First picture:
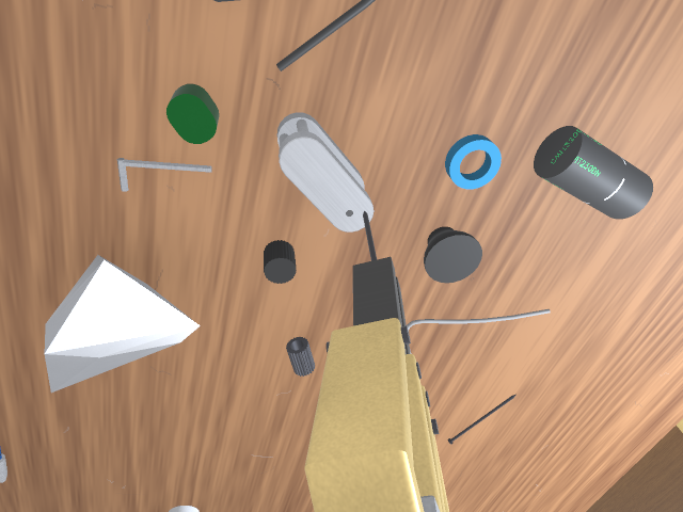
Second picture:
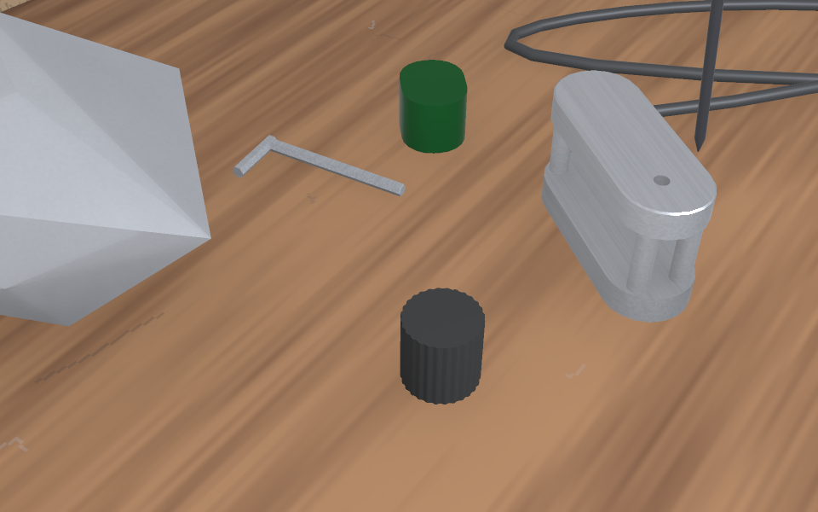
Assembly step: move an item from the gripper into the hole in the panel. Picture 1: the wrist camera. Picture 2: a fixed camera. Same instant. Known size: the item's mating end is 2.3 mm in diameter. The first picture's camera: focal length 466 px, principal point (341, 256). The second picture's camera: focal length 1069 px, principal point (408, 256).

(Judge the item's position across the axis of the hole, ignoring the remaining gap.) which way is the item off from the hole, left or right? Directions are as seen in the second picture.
right
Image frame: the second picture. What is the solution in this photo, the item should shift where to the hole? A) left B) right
A
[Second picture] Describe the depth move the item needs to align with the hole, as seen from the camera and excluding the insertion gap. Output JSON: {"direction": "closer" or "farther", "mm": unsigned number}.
{"direction": "closer", "mm": 4}
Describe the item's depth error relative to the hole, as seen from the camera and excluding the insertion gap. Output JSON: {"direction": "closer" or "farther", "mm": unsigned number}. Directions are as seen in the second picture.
{"direction": "farther", "mm": 4}
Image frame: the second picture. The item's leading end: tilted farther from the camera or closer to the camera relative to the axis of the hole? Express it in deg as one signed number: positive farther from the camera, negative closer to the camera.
0
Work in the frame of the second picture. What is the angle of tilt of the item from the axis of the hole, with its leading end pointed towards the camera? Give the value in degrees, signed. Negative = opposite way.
0
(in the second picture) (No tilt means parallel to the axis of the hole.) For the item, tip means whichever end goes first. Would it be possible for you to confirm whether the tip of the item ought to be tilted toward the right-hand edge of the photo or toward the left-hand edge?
It ought to be tilted toward the left-hand edge.
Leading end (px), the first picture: (364, 211)
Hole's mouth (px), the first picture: (349, 213)
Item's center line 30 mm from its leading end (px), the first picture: (371, 248)
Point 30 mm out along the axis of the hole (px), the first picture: (360, 249)
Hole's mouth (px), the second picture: (661, 180)
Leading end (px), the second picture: (698, 151)
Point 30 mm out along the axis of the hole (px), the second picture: (687, 60)
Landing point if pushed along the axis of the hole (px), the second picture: (692, 174)
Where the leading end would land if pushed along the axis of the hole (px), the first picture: (362, 204)
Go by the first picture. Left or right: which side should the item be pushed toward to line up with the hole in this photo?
left
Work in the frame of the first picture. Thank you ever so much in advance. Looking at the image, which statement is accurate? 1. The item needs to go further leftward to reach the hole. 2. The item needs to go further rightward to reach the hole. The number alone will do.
1
